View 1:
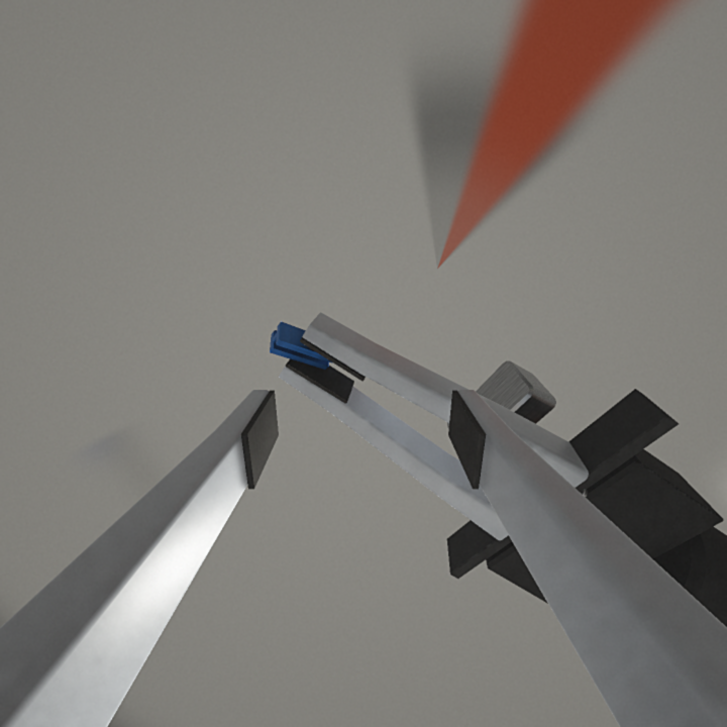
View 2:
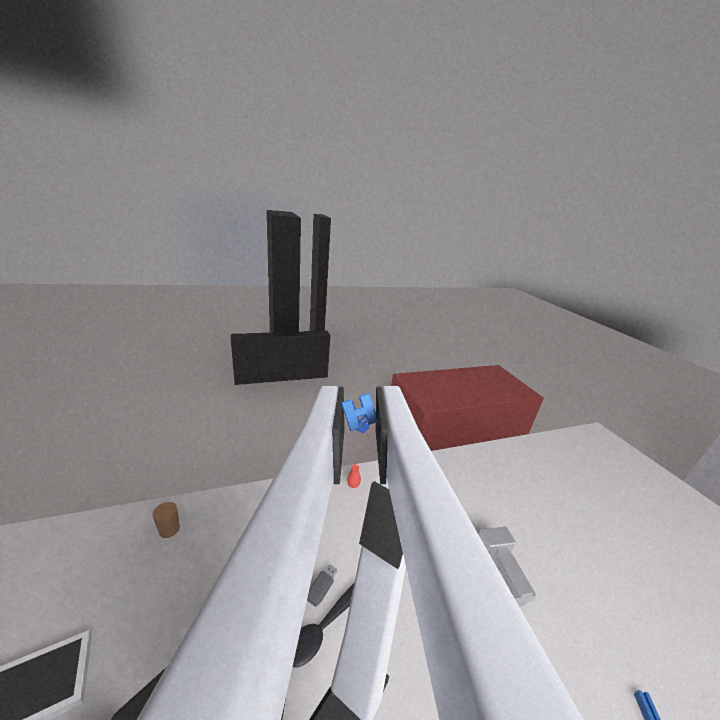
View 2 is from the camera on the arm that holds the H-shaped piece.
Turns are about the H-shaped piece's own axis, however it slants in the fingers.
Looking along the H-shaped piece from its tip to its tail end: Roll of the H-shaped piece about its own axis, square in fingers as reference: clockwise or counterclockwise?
clockwise
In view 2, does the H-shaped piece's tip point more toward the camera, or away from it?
away
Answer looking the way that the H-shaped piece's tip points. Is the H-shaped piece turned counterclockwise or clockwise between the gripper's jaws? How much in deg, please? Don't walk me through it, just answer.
counterclockwise, 19 degrees
